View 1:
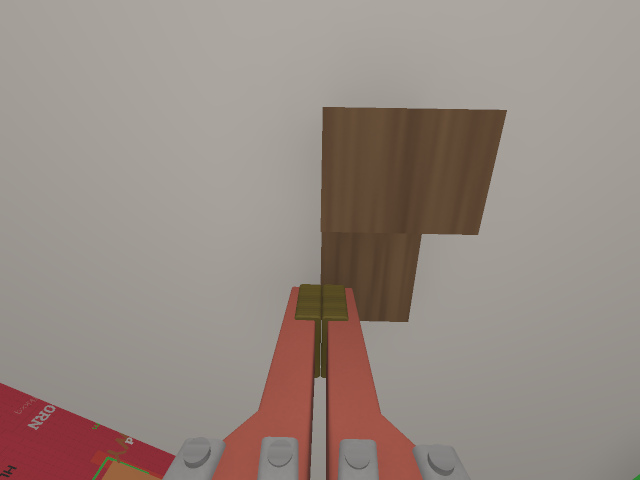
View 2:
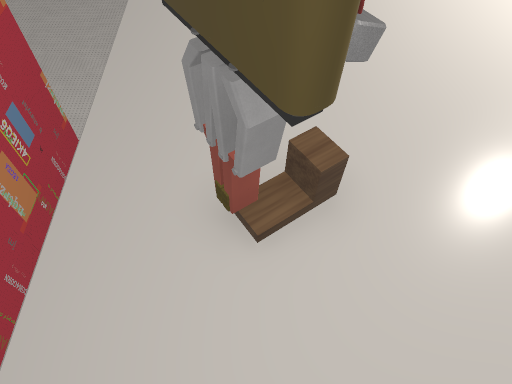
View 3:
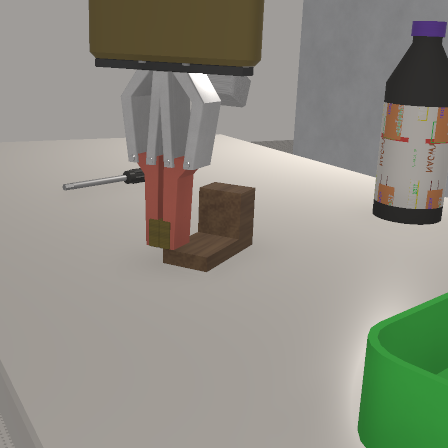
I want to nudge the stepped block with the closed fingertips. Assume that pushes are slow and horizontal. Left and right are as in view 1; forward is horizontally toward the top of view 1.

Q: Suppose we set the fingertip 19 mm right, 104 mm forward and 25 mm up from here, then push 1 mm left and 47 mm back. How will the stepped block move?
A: It slides along with almost no turn.
